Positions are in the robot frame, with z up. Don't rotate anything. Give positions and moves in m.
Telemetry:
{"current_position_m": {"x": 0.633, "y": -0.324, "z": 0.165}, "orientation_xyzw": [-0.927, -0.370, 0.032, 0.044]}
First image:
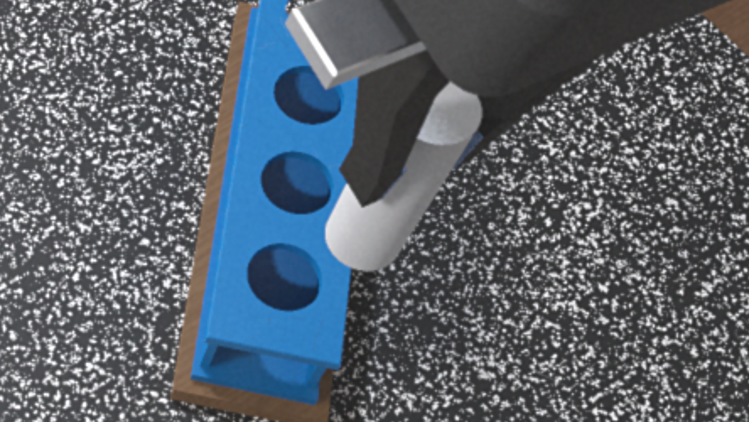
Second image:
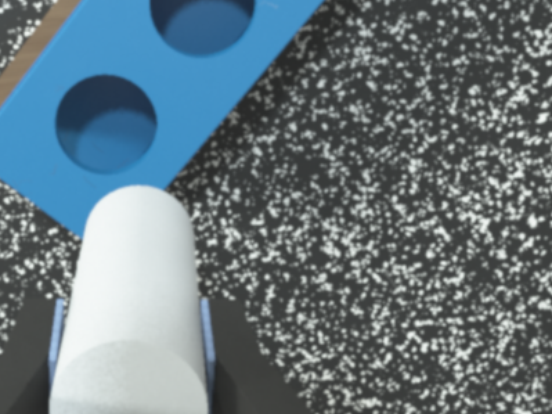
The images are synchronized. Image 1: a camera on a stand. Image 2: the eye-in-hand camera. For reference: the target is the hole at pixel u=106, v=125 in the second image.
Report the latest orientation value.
[-0.927, -0.370, 0.032, 0.044]
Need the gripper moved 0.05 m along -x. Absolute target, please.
{"x": 0.583, "y": -0.324, "z": 0.165}
